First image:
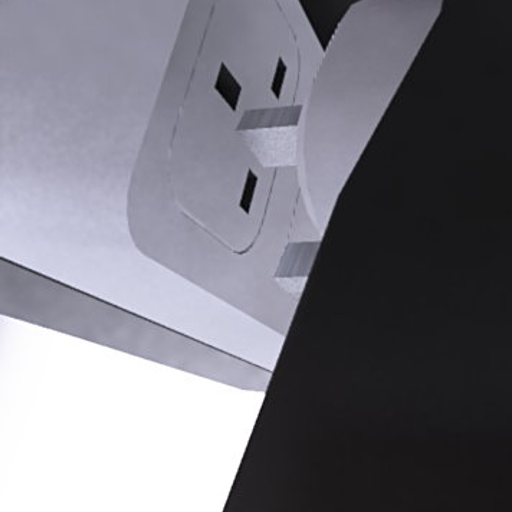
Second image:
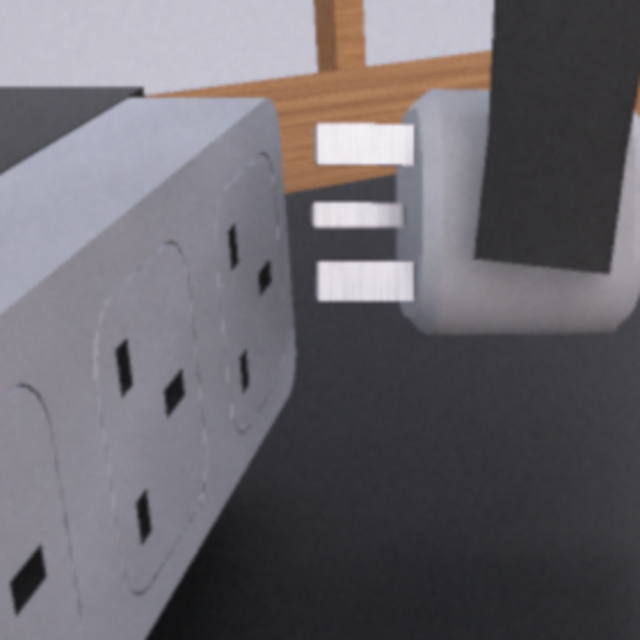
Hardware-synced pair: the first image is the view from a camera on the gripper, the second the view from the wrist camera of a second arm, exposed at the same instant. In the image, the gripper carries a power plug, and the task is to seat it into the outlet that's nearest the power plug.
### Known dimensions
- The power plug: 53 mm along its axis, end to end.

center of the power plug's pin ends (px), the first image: [277, 172]
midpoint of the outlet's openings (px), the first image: [245, 109]
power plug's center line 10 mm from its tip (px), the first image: [336, 167]
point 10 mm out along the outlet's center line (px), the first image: [305, 115]
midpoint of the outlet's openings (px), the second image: [253, 291]
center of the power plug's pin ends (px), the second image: [312, 214]
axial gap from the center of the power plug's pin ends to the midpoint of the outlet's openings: 9.8 mm
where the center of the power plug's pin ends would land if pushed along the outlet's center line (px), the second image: [256, 213]
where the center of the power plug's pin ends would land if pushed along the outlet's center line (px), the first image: [212, 165]
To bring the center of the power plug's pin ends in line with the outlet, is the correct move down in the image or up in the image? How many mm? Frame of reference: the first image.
9.4 mm up
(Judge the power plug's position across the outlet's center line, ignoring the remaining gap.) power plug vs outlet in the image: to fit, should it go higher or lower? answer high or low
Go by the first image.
high
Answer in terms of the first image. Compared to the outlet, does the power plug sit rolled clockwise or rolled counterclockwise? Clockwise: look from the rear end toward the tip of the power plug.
clockwise
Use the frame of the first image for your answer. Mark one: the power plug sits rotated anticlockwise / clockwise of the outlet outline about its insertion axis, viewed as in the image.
clockwise
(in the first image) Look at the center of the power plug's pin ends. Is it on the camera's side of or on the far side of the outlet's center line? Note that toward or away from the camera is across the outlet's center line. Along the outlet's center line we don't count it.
camera's side
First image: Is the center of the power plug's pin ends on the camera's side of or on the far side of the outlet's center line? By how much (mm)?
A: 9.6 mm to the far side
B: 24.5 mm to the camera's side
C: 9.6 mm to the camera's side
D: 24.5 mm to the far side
C
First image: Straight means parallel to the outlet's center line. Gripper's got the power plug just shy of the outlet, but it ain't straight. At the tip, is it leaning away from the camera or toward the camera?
Away
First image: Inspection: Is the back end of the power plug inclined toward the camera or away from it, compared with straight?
The back end is inclined 13° toward the camera.
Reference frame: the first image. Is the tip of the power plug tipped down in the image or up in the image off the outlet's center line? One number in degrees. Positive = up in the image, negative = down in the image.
-9
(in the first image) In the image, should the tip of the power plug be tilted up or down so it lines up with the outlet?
up
